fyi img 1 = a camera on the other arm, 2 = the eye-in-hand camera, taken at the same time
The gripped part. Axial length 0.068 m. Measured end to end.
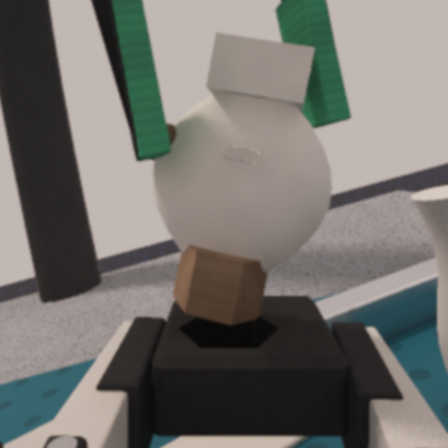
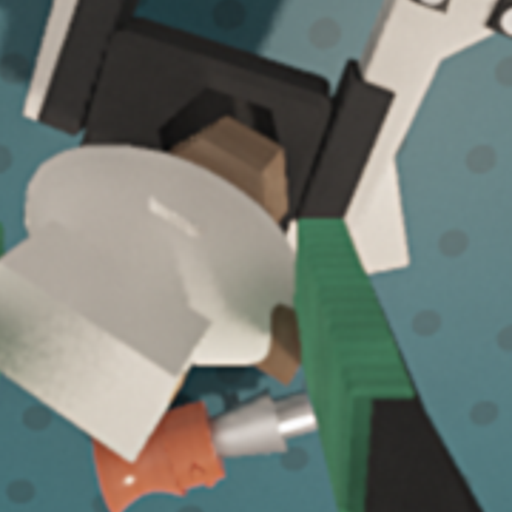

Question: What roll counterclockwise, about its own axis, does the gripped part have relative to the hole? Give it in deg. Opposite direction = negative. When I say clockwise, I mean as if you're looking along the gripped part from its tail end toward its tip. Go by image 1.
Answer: -8

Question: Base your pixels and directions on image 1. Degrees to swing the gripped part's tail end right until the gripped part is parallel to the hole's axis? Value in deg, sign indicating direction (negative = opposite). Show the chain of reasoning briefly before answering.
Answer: Tip at [214, 308]
50 mm back along its center line: [252, 114]
If it were straight, that would be at [216, 109]
The difference has a component of 36.9 px right
At about 3.87 px/mm, that's 36.9 / 3.87 = 9.5 mm
Its tail end leans asin(9.5 / 50) = 11° that way, so its tip points left
=> -11

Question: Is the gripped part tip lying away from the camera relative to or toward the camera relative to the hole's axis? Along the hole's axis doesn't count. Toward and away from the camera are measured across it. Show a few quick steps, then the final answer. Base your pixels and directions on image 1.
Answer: Image 1: tip at [214, 308], hole at [228, 328]
Image 2: tip at [233, 174], hole at [221, 151]
Let g be the gap along the axis, d the offset away from image 1's camera, and s the offset to the right in image 1
s ≈ -3.5 mm
In image 1 it looks 4.6 mm out along the axis: 0.92 g + 0.38 d + 0.01 s = 4.6
In image 2 it looks 3.2 mm out along the axis: 0.34 g + 0.94 d + 0.03 s = 3.2
Solving: g = 4.2 mm, d = 2.0 mm
=> away

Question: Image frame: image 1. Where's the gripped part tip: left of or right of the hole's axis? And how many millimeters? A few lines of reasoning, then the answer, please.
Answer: Tip at [214, 308], hole at [228, 328]
Gap along the axis ≈ 4.2 mm
Pushed straight in, it lands at [214, 325]
Its miss has a component of 13.9 px left
Scale that way ≈ 4.02 px/mm
Offset = 13.9 / 4.02 = 3.5 mm
=> left, 3.5 mm

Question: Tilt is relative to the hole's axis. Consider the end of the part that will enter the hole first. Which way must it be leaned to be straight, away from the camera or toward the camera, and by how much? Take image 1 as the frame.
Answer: Away from the camera, 3°

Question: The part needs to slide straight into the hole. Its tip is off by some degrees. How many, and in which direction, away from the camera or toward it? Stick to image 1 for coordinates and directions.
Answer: 3 degrees, toward the camera.

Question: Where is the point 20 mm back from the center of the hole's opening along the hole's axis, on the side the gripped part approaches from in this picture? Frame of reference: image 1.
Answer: [229, 246]

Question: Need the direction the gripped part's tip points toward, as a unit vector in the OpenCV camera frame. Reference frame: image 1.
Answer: [-0.20, 0.98, -0.09]

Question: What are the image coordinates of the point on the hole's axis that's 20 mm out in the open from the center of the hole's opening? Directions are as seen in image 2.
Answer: [207, 189]

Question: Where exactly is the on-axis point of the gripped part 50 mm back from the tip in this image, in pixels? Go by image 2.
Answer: [124, 294]

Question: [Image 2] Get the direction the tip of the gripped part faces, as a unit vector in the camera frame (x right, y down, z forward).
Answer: [0.38, -0.19, 0.90]

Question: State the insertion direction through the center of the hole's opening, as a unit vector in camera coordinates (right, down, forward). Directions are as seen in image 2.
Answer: [0.19, -0.20, 0.96]

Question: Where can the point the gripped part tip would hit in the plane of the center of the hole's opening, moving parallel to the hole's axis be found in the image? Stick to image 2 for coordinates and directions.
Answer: [236, 166]
